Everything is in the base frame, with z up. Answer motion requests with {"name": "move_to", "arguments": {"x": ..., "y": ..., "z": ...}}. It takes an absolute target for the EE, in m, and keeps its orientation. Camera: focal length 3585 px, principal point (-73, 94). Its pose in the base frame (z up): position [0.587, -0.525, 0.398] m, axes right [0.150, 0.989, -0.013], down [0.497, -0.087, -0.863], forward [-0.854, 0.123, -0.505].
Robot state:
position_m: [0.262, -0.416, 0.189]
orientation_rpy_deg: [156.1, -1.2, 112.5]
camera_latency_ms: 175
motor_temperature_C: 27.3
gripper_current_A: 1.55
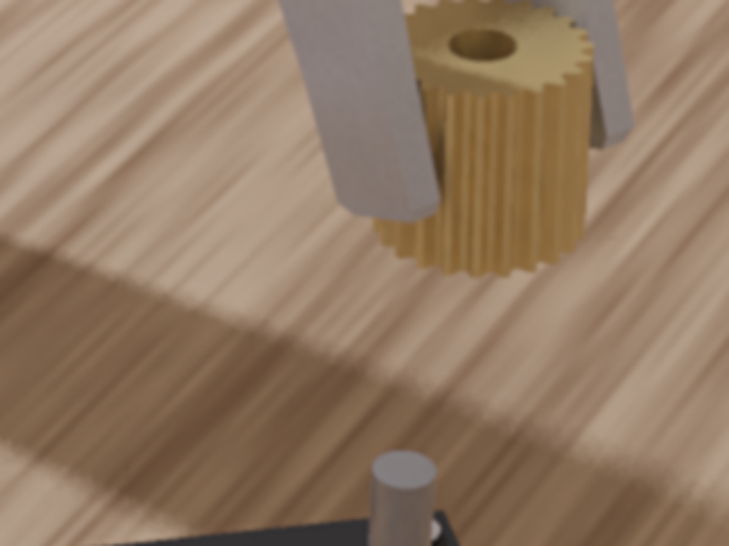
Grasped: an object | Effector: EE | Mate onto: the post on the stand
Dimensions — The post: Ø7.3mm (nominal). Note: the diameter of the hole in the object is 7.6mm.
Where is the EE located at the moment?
[0.262, -0.416, 0.189]
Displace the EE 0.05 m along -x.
{"name": "move_to", "arguments": {"x": 0.212, "y": -0.416, "z": 0.189}}
